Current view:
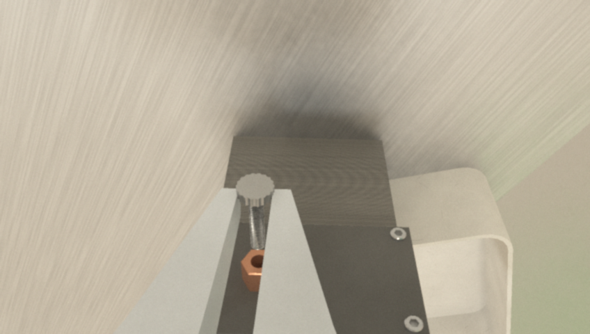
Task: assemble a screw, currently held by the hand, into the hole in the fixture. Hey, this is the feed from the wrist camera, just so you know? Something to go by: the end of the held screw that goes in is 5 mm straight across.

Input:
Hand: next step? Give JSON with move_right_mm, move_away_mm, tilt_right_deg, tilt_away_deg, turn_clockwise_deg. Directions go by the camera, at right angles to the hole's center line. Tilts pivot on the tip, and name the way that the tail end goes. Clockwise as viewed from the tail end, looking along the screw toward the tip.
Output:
{"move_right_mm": 0.0, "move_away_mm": 0.0, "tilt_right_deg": 0, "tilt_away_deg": 0, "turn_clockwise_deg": 0}
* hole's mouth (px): [258, 261]
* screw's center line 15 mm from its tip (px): [256, 214]
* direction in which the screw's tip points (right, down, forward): [-0.02, 0.76, 0.66]
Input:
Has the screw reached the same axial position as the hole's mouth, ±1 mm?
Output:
no
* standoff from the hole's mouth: 9.2 mm
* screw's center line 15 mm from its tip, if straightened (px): [256, 215]
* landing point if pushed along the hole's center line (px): [258, 261]
